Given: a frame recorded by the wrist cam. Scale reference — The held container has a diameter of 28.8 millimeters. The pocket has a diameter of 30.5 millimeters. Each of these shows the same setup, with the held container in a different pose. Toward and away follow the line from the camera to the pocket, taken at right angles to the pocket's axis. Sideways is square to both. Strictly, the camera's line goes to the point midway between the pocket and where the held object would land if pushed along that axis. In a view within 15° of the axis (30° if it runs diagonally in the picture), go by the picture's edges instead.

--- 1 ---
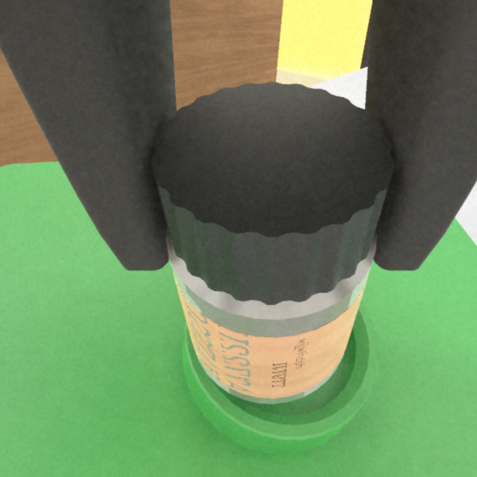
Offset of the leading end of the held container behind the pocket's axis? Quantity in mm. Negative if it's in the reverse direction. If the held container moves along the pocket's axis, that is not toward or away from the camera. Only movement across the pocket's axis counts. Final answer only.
-2.4

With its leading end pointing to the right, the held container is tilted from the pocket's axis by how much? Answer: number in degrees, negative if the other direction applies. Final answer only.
9.4
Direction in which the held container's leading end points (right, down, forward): [0.00, 0.72, 0.70]

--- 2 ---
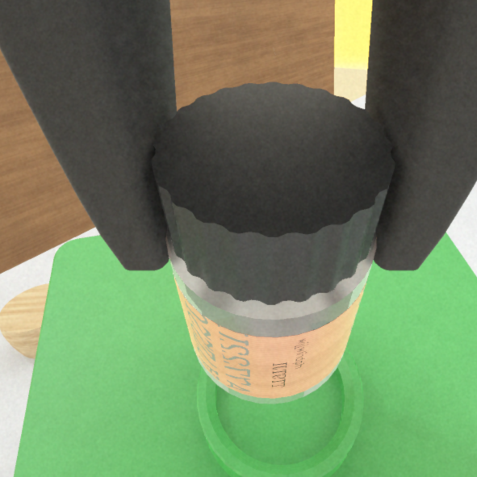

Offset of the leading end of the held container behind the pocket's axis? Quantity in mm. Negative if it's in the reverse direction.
1.2

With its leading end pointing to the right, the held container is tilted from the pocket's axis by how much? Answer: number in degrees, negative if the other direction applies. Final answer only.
-0.1
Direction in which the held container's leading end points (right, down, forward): [0.00, 0.72, 0.70]

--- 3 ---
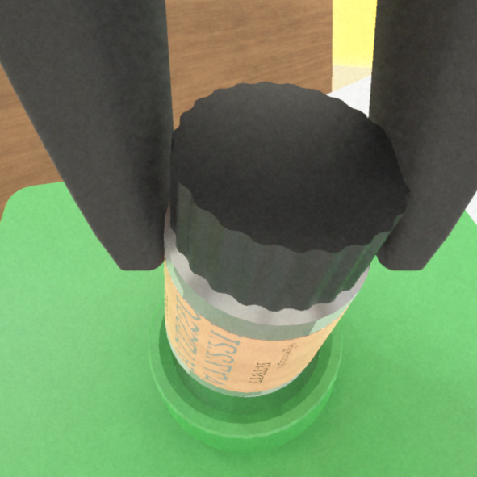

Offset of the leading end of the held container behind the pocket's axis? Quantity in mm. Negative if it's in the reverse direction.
-0.4

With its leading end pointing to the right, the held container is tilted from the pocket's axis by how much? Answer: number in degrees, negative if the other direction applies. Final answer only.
-9.5
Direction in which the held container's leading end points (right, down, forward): [-0.17, 0.67, 0.72]

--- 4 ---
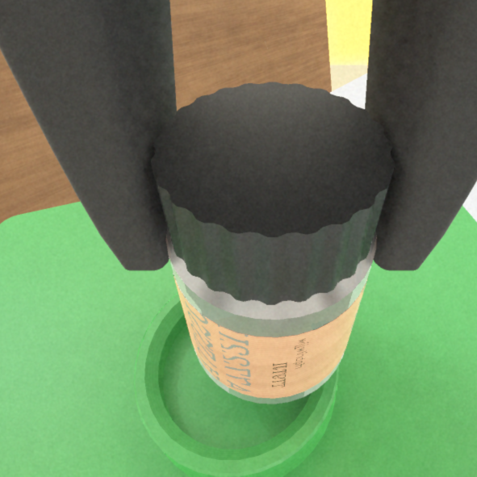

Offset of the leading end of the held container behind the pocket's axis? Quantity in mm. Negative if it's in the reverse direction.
2.3

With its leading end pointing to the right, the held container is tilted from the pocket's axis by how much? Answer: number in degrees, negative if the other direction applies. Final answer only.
-3.6
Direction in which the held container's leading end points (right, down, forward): [0.00, 0.72, 0.70]

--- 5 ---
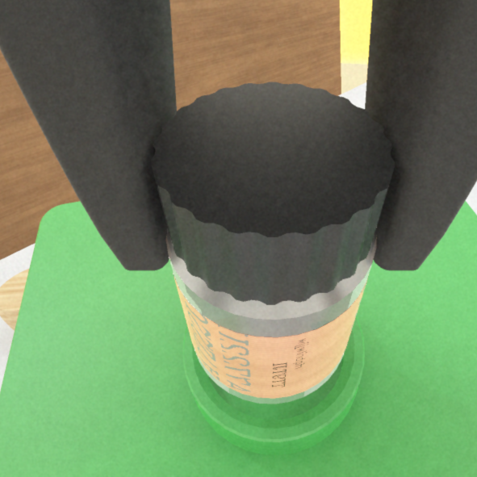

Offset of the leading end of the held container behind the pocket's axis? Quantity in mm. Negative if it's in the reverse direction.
-2.8

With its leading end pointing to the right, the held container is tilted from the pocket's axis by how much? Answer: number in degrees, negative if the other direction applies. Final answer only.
-2.2
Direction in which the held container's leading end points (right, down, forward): [0.00, 0.72, 0.70]

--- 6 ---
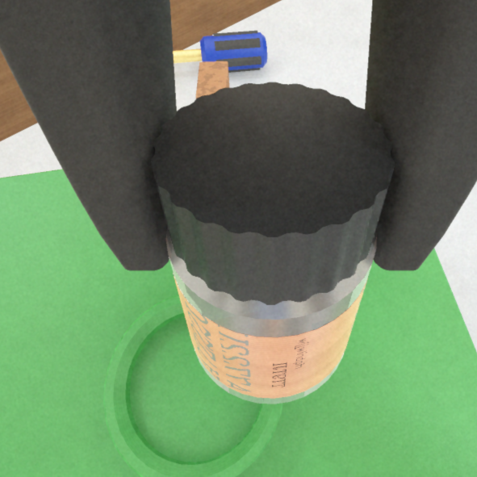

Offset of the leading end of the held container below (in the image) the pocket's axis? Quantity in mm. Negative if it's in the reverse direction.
-9.1

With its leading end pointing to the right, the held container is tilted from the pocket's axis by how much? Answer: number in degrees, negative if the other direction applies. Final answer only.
3.2
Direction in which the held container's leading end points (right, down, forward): [0.00, 0.72, 0.70]

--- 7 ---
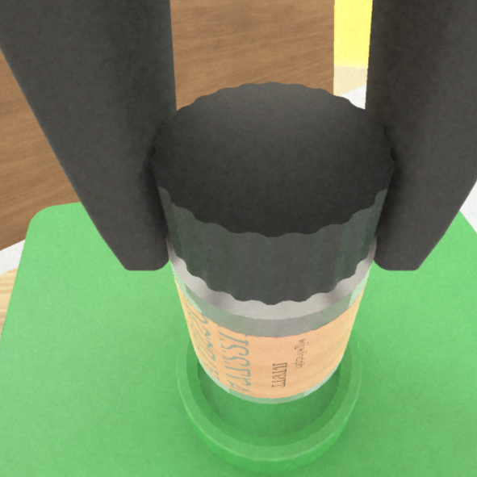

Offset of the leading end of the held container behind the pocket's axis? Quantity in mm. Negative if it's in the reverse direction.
0.0

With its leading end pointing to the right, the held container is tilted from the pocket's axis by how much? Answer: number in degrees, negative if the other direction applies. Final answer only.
0.0
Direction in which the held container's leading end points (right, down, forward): [0.00, 0.72, 0.70]

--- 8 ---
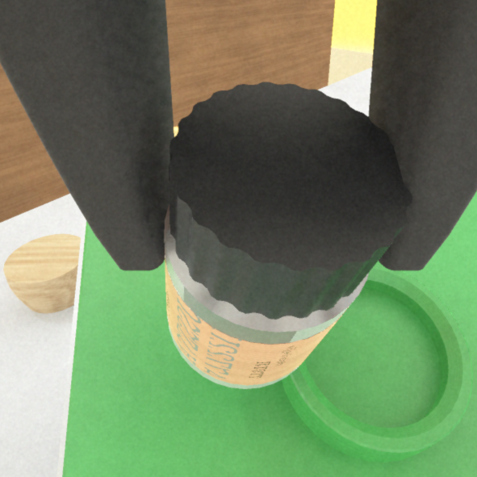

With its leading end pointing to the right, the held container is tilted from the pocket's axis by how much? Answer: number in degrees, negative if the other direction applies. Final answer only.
-6.4
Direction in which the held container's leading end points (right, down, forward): [-0.17, 0.62, 0.77]
